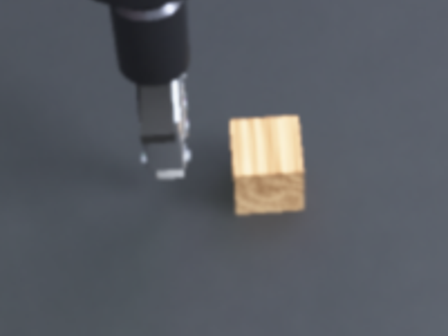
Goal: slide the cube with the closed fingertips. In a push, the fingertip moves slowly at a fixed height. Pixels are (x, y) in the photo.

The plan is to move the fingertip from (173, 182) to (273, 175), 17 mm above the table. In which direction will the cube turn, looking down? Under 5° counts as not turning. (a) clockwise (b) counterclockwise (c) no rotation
b
